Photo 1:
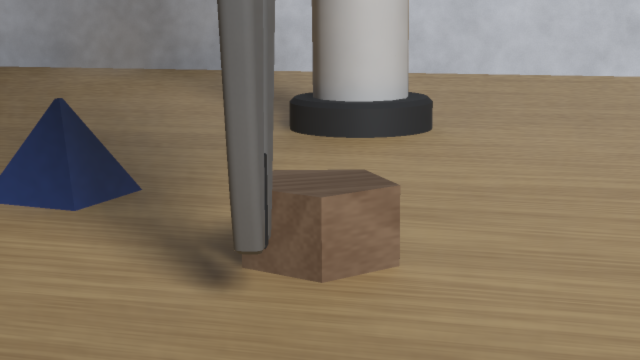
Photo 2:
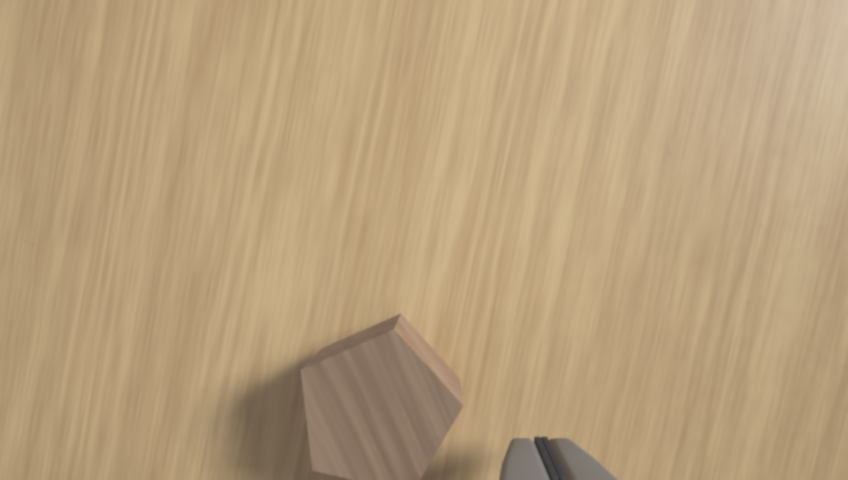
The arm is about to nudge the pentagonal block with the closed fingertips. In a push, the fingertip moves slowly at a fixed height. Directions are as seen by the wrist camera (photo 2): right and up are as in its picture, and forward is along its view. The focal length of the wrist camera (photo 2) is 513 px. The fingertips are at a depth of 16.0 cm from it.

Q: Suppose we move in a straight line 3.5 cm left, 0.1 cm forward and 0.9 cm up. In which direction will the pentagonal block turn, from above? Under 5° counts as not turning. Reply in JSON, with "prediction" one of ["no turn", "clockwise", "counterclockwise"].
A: {"prediction": "no turn"}
